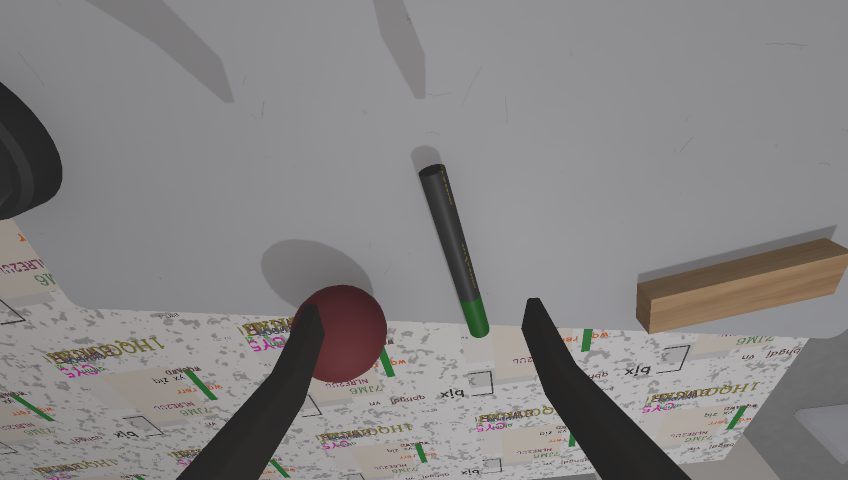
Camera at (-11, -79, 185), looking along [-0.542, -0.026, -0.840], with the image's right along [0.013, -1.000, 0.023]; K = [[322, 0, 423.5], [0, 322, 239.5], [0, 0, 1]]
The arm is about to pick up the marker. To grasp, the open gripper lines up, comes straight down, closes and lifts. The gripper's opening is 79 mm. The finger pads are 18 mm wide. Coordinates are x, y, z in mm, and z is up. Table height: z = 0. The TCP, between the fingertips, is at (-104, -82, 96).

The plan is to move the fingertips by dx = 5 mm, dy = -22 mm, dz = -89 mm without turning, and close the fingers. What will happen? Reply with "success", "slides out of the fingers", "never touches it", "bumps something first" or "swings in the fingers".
success

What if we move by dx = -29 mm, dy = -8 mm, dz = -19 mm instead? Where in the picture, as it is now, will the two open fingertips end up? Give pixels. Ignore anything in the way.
(357, 332) and (518, 327)

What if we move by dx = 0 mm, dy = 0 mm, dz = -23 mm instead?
(333, 282) and (509, 277)

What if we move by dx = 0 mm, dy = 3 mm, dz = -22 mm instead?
(326, 282) and (503, 277)

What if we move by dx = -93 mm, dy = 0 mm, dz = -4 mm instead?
(349, 433) and (491, 428)
